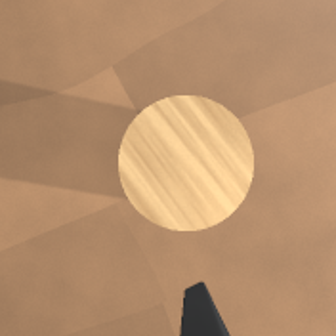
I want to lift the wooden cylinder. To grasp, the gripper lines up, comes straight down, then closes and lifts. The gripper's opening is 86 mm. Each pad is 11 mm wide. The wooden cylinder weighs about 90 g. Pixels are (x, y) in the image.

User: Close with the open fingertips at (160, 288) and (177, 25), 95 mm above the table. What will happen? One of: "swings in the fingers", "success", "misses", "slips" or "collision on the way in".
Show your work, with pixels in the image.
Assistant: Way in: clear.
The fingers overlap it by 25 mm from their tips.
Width at the pads: 39 mm
Once gripped, the pads press on it head-on.
Weight: about 90 g
Center of mass: (179, 162), 5 mm horizontally from the middle of where it's gripped
The pads can hold that.
Answer: success
